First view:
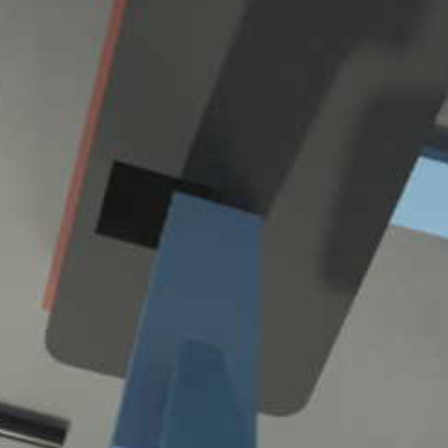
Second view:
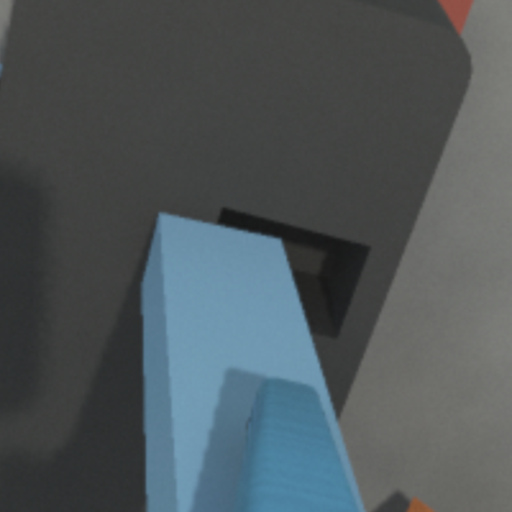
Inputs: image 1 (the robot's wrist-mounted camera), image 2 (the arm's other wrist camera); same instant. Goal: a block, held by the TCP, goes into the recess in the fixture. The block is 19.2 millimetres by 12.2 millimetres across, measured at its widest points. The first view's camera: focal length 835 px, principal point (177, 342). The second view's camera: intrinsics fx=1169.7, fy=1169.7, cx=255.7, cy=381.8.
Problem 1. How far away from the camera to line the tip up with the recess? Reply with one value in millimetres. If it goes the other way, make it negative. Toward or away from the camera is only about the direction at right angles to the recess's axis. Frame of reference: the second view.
3.1

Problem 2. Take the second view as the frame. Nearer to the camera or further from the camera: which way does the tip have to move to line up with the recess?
further

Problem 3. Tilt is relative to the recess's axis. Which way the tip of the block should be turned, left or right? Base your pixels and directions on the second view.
It should be turned to the right.

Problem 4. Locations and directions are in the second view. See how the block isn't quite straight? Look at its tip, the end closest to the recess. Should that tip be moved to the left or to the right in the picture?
Right

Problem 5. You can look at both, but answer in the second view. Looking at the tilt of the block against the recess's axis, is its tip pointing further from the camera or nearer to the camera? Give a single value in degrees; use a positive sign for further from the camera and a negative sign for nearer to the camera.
3
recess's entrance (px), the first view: (158, 212)
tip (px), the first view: (210, 228)
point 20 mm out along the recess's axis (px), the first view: (155, 251)
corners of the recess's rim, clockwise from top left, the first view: (113, 159), (225, 191), (201, 262), (94, 233)
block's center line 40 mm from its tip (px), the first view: (196, 328)
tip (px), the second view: (210, 261)
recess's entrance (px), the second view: (281, 275)
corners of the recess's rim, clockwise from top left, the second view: (221, 206), (371, 246), (336, 339), (193, 302)
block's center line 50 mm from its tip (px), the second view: (236, 422)
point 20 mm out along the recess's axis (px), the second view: (285, 336)
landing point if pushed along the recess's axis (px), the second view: (211, 258)
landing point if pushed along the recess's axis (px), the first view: (210, 226)

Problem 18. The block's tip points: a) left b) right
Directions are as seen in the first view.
b

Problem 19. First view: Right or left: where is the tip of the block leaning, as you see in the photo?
right
